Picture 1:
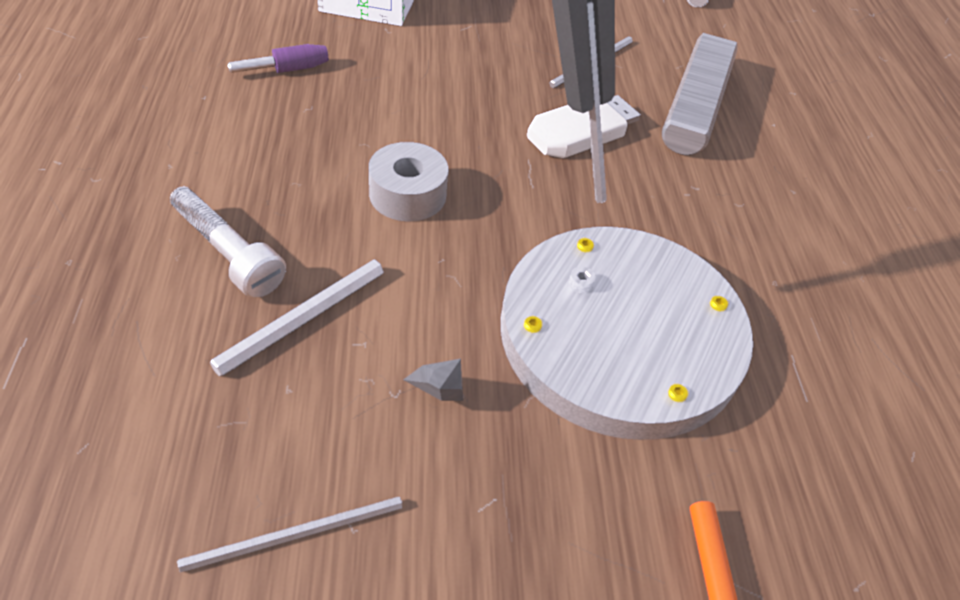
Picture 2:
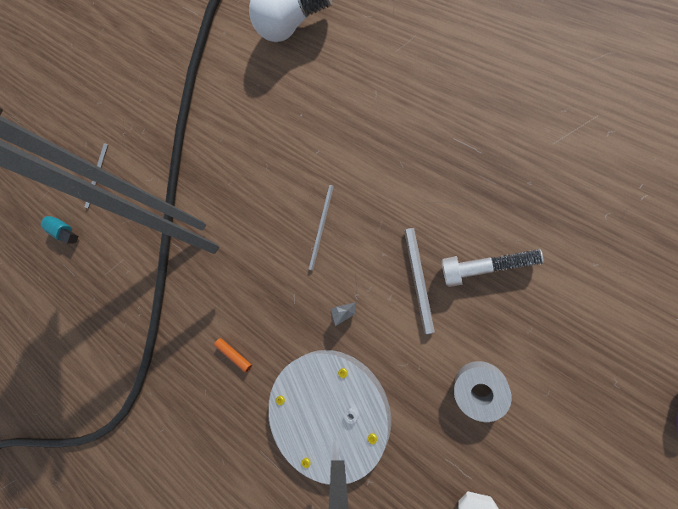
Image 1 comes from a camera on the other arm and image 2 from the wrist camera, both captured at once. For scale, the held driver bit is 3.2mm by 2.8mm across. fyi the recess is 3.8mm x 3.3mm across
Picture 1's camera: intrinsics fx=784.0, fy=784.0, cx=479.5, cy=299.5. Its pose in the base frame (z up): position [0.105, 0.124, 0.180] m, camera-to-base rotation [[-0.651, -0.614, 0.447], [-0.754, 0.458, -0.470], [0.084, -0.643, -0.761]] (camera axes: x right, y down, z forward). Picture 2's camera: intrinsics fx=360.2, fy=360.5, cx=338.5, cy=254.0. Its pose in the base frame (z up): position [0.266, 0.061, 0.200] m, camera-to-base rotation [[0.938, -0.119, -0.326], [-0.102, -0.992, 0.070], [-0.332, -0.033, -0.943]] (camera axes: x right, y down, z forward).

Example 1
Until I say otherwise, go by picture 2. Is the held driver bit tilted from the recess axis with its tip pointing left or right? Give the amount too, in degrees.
20° left
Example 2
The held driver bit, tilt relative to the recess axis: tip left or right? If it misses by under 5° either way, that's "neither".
left
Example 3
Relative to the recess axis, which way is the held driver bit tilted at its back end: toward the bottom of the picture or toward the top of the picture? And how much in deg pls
3° up
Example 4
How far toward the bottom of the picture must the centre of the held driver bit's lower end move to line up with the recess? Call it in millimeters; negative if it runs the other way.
-1.0
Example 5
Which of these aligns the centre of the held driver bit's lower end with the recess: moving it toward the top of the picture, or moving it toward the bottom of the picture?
up
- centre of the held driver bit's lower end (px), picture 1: (601, 200)
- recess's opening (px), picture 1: (583, 275)
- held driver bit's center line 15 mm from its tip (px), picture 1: (597, 150)
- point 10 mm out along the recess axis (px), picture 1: (589, 252)
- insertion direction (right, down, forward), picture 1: [-0.08, 0.64, 0.76]
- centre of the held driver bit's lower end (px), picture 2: (335, 443)
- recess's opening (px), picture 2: (350, 417)
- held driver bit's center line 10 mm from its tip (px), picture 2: (335, 453)
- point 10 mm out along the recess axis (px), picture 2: (344, 424)
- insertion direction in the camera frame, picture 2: [0.33, 0.03, 0.94]
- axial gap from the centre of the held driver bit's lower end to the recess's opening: 28.9 mm
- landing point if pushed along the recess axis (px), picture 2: (353, 419)
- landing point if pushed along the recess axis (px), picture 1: (582, 270)
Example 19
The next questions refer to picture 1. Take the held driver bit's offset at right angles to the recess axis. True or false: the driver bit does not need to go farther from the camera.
True
